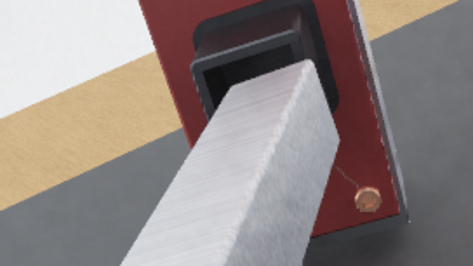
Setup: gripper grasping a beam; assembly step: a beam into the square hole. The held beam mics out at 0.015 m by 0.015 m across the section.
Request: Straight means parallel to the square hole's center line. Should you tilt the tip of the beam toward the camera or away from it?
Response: away

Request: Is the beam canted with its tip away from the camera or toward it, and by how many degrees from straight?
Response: Tip toward the camera, 2.9°

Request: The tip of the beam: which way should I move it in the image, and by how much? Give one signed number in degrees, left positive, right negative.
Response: 5.7°

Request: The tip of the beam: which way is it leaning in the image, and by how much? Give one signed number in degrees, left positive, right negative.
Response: -5.7°

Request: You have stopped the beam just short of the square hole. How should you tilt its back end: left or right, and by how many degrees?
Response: Right, 5.7°

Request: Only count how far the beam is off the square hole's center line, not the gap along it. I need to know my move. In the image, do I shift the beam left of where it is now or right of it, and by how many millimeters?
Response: Left of it, 4.6 mm

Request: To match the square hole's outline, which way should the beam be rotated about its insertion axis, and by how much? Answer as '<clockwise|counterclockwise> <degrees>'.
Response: clockwise 3.6

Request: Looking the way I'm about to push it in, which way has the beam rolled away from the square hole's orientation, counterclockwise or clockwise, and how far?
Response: Counterclockwise, 3.6°.

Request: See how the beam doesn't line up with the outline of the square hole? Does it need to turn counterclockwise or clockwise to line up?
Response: clockwise

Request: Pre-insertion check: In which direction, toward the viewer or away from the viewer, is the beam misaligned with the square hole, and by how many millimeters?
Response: Toward the viewer, 1.2 mm
